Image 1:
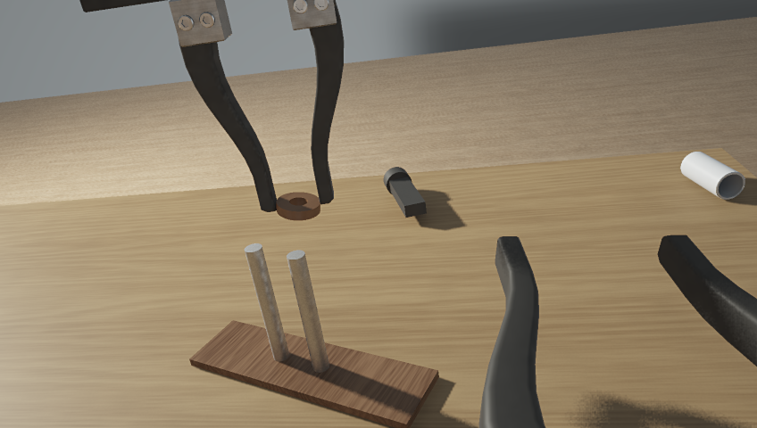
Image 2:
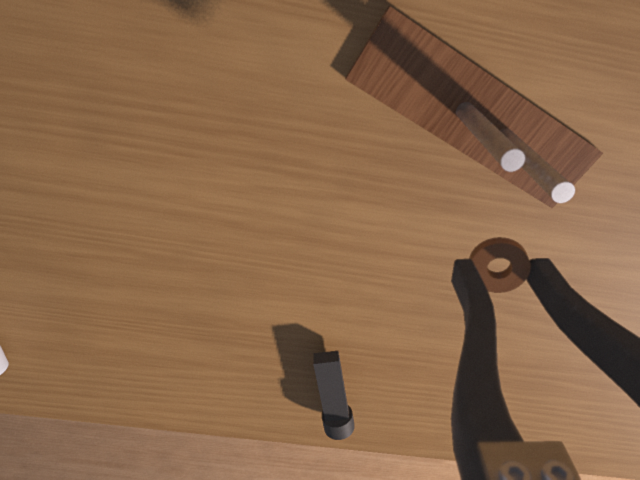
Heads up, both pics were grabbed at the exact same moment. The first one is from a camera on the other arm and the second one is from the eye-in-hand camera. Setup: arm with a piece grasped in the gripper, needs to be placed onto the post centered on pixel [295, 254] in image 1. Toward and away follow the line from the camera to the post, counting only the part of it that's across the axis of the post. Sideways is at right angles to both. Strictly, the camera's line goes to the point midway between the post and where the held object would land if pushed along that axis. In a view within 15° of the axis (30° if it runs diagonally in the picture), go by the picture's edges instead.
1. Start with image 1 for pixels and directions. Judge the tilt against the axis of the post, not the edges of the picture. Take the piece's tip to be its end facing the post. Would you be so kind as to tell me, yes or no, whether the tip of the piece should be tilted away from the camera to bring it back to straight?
No
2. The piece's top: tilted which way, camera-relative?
Toward the camera.
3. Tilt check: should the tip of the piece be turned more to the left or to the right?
right
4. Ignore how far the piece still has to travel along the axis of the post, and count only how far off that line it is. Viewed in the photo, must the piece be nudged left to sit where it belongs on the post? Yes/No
Yes
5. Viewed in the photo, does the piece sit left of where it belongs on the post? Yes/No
No
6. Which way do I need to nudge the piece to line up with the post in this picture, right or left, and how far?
Left, 5 mm
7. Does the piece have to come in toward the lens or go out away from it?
in
